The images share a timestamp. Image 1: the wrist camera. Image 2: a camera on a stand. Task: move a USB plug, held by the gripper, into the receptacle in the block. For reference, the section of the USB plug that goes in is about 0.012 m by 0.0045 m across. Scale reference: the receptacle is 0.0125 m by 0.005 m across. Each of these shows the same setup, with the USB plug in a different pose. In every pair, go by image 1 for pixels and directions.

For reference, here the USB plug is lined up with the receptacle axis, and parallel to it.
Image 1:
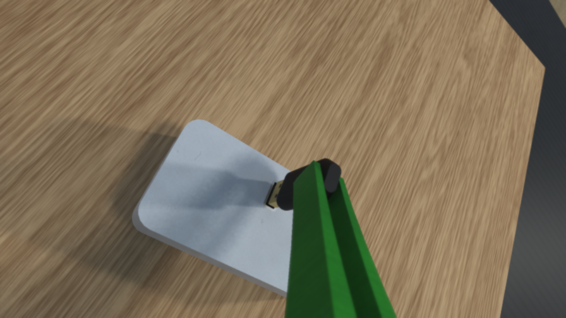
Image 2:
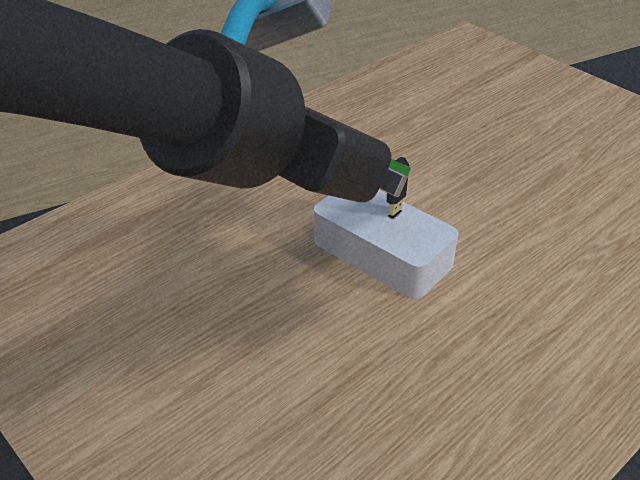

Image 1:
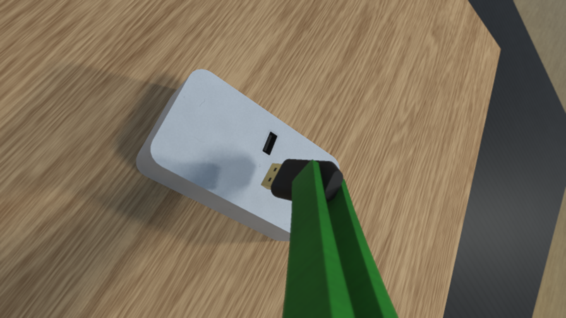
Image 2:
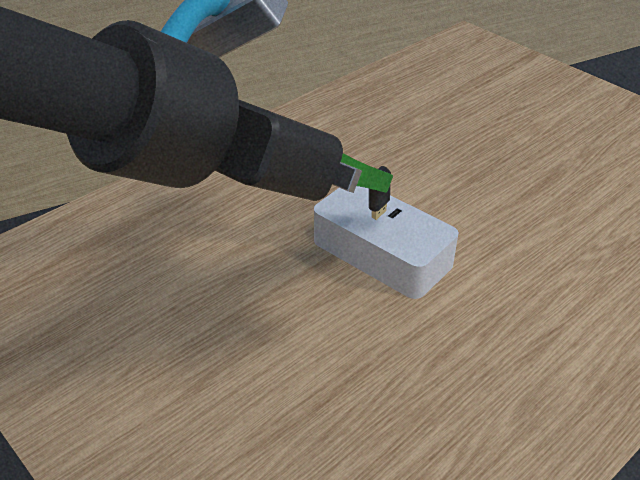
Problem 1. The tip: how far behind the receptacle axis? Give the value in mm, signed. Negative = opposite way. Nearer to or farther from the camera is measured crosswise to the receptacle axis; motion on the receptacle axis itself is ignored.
-15
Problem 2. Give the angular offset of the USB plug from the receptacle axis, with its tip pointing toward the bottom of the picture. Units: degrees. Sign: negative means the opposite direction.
-11
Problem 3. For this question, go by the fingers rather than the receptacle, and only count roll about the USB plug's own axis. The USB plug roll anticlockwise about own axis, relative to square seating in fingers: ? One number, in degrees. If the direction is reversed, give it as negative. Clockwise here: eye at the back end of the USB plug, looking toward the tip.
-2
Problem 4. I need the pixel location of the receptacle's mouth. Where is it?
(270, 143)
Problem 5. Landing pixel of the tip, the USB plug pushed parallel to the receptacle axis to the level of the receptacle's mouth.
(256, 179)
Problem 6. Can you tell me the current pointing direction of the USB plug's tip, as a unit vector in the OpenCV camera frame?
[-0.55, -0.04, 0.84]
